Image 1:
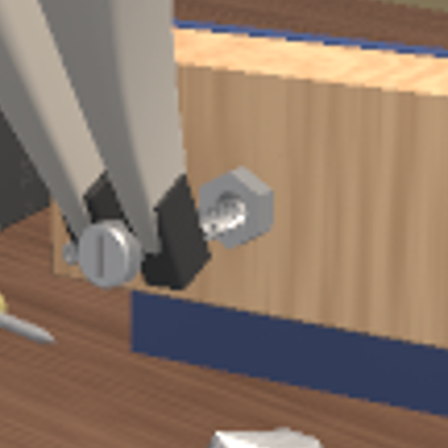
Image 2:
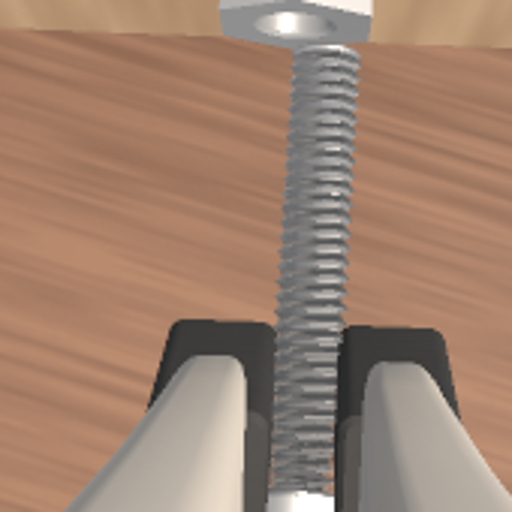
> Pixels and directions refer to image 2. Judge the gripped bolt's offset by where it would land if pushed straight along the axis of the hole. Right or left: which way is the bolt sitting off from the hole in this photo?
right
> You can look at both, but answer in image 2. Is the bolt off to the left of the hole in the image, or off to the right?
It's off to the right.
